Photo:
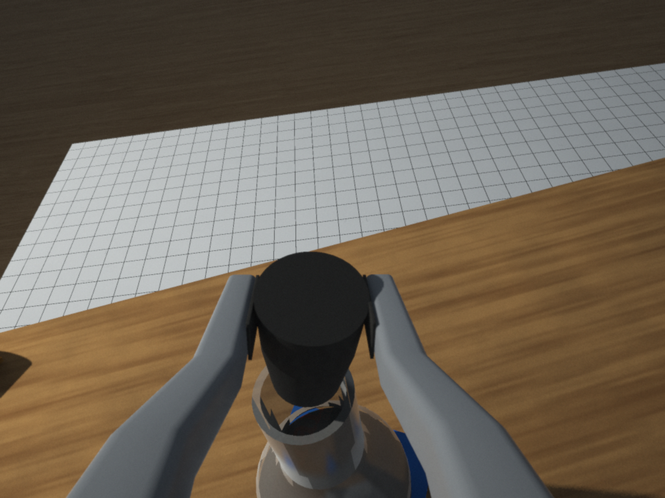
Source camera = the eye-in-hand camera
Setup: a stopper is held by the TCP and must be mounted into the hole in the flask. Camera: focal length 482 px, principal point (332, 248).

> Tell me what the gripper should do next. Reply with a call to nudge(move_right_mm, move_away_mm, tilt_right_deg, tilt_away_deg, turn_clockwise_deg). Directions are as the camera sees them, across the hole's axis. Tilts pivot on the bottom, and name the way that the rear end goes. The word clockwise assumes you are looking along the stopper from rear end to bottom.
nudge(-2.7, -1.9, -10, 5, 0)

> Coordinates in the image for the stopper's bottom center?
(306, 373)

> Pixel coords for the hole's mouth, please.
(302, 392)

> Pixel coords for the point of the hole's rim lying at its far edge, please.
(291, 356)

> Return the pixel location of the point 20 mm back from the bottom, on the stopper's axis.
(309, 334)

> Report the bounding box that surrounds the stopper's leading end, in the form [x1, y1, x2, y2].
[271, 341, 342, 407]

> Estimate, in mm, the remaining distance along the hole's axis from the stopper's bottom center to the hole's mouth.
6 mm

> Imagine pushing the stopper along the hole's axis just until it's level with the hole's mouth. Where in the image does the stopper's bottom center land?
(310, 383)
